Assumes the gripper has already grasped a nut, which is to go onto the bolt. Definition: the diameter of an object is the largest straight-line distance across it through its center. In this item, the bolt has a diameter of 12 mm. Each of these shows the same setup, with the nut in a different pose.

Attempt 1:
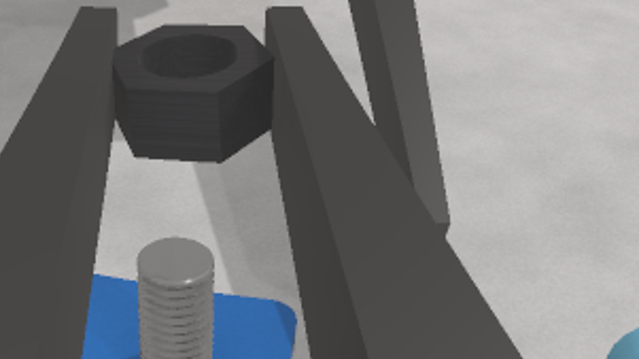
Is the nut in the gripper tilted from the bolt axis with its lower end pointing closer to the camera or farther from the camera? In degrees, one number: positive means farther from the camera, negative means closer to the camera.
1

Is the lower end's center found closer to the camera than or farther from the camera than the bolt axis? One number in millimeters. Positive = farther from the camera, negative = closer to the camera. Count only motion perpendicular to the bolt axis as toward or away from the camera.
-3
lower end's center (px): x=194, y=123

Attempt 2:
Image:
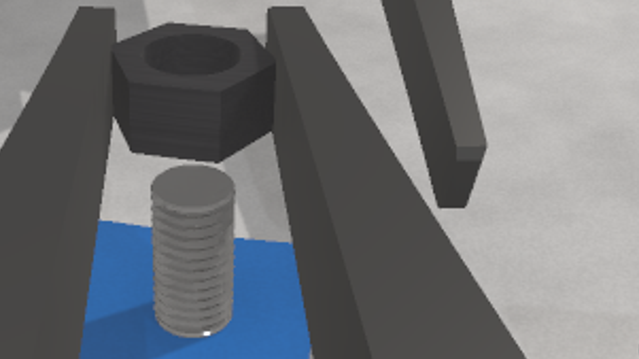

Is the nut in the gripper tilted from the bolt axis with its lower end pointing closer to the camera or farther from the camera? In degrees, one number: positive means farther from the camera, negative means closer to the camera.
0

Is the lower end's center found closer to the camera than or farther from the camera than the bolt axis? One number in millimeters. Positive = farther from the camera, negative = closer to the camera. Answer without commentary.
0
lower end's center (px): x=191, y=122

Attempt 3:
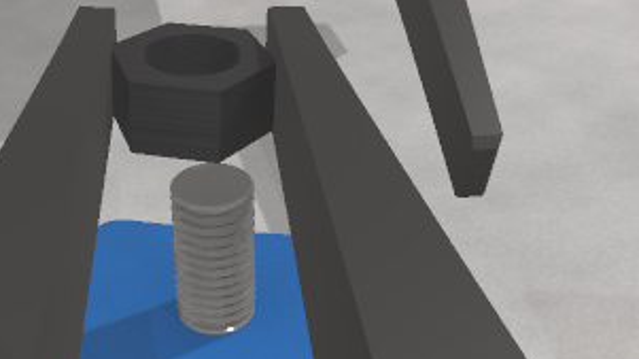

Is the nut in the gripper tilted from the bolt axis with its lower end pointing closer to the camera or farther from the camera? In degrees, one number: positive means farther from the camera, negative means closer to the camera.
-1

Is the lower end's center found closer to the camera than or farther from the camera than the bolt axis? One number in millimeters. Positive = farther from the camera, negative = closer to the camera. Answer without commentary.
0
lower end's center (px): x=191, y=122

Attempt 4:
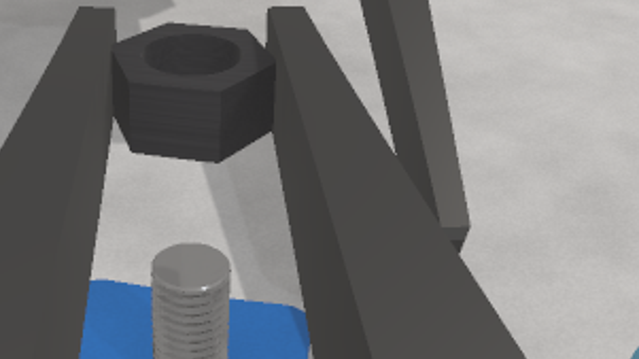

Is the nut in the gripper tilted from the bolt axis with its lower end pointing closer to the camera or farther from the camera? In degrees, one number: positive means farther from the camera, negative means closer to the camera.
0

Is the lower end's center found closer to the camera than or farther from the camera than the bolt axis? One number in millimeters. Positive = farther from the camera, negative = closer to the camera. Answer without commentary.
0
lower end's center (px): x=191, y=122

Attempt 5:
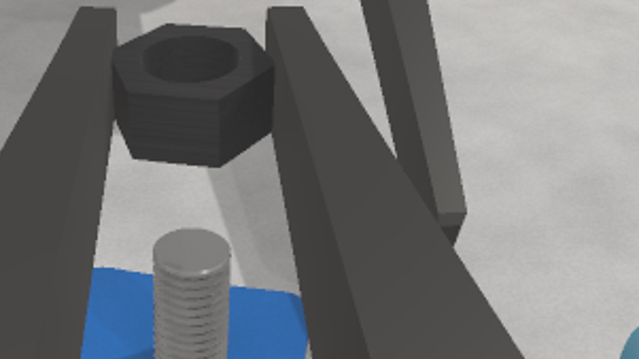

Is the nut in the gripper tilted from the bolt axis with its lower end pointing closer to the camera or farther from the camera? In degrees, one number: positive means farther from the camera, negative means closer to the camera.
3

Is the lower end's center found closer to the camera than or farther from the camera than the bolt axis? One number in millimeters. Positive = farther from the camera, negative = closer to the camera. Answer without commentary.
-2
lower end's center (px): x=192, y=124

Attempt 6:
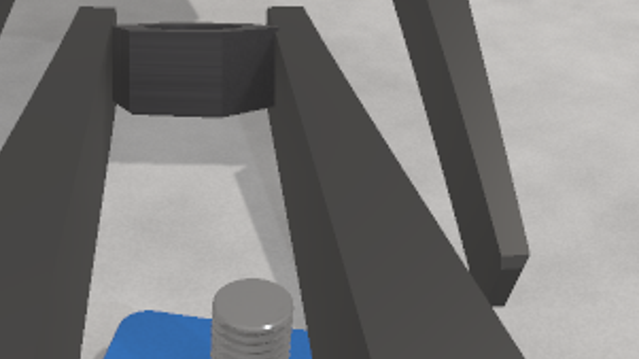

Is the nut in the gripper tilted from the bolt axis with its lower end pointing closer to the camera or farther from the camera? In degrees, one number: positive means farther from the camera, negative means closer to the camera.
-19

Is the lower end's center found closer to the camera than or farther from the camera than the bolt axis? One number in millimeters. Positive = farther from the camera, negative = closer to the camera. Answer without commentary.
3
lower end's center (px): x=192, y=104

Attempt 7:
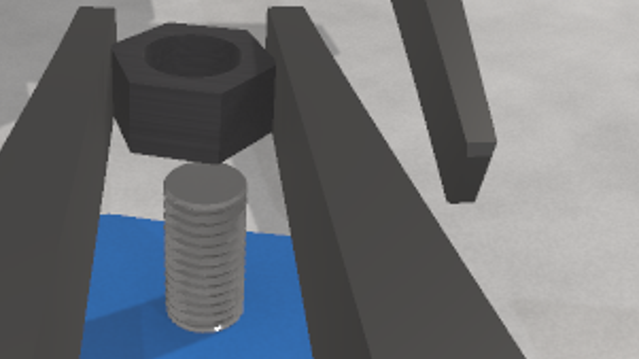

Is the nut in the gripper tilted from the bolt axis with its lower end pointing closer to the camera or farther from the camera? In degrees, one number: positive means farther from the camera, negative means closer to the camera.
-1

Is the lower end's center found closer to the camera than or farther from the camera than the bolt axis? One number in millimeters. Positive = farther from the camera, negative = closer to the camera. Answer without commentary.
0
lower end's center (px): x=190, y=123

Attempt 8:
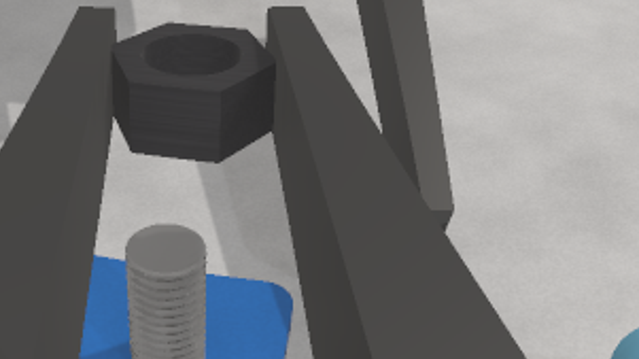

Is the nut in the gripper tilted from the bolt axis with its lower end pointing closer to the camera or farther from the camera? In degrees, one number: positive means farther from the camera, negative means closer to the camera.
-4

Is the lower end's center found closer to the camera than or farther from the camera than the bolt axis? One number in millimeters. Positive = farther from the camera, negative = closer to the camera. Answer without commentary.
2
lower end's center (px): x=191, y=122
